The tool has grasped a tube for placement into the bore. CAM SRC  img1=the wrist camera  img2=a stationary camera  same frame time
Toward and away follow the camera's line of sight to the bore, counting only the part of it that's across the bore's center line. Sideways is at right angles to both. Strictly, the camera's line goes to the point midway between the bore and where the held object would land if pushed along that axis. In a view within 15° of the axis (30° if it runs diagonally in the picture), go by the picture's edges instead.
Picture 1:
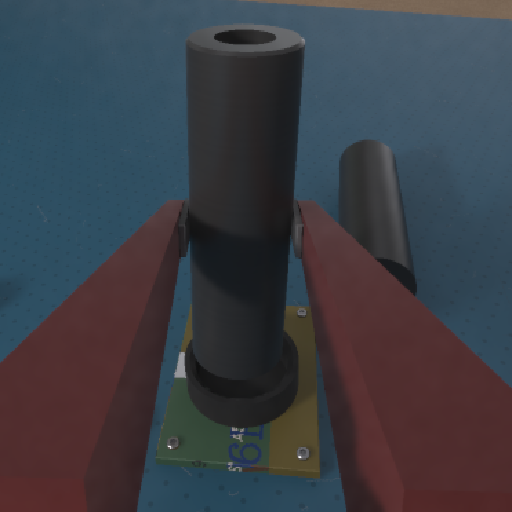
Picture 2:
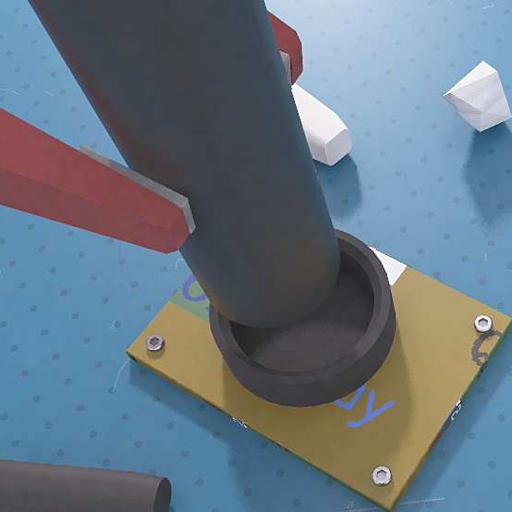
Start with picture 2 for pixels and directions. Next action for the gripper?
Swing the tube's top 4° away from the camera, pivoting on its lower end. Move the tube 3 mm right and 5 mm toward the camera. Then push it straight in.
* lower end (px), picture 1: (237, 345)
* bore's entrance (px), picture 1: (240, 356)
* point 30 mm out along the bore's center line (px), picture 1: (237, 296)
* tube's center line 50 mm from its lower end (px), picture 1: (240, 228)
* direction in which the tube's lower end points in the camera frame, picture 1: [0.01, 0.89, 0.46]
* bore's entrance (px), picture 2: (299, 301)
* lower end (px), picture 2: (270, 263)
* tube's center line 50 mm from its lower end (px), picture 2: (214, 137)
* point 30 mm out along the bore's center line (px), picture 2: (274, 230)
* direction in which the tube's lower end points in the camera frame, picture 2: [0.07, 0.46, 0.89]
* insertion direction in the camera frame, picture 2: [0.07, 0.53, 0.85]
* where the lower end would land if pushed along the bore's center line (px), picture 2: (280, 289)
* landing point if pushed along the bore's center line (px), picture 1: (238, 368)
